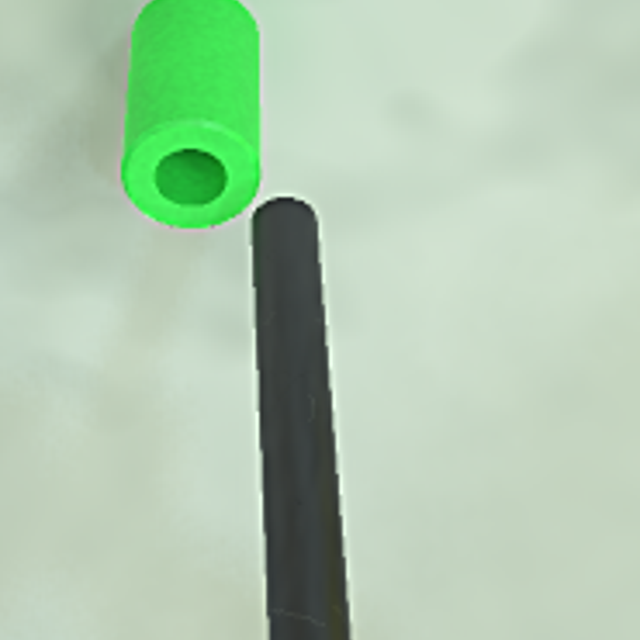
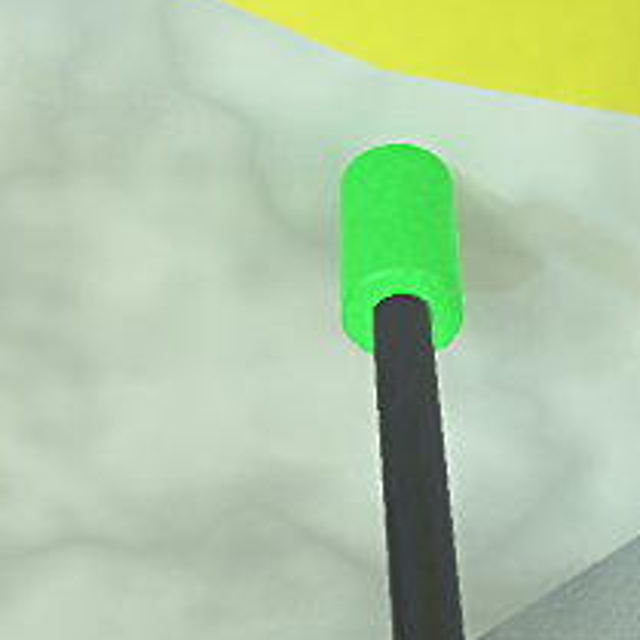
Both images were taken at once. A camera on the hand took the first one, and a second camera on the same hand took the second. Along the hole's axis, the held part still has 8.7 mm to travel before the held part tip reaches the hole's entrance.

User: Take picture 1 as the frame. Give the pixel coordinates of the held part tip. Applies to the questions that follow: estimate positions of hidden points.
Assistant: [284, 222]

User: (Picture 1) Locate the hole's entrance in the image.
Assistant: [190, 177]

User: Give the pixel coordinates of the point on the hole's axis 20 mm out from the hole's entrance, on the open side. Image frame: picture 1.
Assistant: [184, 357]

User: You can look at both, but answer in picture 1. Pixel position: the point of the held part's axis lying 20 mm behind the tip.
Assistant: [296, 422]

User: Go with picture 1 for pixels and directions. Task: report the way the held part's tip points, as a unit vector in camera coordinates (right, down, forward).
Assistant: [0.03, -0.58, 0.82]

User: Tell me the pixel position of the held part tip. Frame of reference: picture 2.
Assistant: [401, 318]

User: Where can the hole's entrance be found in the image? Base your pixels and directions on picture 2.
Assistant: [402, 317]

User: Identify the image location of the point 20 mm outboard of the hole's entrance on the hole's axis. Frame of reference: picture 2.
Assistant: [410, 484]

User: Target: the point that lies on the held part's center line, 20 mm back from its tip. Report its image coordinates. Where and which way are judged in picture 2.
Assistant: [416, 494]

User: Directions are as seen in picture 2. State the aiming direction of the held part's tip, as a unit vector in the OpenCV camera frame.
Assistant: [0.03, -0.58, 0.82]

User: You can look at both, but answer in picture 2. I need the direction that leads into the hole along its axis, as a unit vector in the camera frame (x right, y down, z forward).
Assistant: [0.05, -0.59, 0.80]

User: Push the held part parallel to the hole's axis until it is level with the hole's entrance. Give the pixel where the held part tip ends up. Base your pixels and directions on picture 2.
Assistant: [397, 251]

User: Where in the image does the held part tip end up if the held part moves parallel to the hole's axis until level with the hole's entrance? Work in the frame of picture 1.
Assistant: [282, 149]

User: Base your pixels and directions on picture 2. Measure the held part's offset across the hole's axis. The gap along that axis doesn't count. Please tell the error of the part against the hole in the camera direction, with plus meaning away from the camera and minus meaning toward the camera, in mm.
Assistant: -8 mm

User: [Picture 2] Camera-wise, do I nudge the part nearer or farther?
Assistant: farther

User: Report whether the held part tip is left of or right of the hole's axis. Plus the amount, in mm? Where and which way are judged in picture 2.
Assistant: 0 mm

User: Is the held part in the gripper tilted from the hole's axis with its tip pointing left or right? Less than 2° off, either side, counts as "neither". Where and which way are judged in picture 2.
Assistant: neither
